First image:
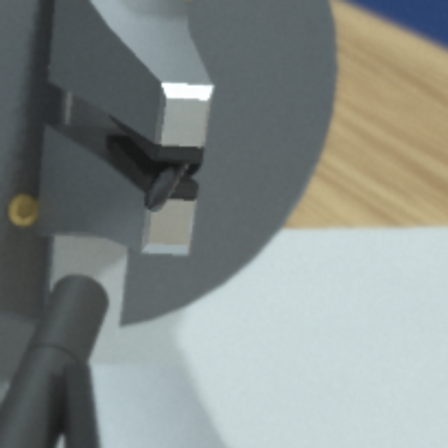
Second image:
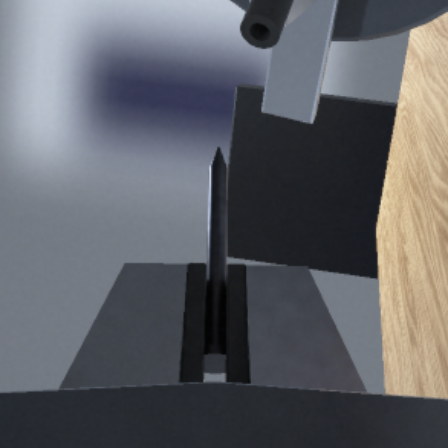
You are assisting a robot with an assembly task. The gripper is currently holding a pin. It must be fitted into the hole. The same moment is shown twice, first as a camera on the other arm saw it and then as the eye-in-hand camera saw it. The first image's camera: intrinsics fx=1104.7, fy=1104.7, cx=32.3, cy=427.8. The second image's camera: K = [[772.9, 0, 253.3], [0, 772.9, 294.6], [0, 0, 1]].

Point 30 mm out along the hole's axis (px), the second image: (184, 222)
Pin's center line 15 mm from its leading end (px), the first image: (169, 177)
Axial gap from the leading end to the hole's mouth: 16.7 mm
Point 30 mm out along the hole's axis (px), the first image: (142, 145)
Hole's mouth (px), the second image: (259, 32)
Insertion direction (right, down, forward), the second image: [0.26, -0.83, 0.49]
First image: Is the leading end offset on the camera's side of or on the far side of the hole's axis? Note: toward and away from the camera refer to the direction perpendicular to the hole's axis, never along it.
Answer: Camera's side
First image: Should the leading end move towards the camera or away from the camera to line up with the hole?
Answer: Away
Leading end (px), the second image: (218, 147)
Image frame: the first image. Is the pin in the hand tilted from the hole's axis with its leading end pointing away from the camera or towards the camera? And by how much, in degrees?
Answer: 15 degrees towards
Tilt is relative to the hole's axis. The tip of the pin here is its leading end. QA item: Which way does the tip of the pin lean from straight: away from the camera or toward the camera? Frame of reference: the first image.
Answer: The tip leans 15° toward the camera.
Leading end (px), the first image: (149, 208)
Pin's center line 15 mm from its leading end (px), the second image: (216, 256)
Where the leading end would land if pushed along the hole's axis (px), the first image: (115, 302)
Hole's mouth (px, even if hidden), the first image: (80, 299)
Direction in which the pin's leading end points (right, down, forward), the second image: [-0.01, -0.87, 0.50]
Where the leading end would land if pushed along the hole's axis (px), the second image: (256, 50)
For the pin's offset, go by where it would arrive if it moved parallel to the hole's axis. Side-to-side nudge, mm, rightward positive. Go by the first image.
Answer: -2.9 mm
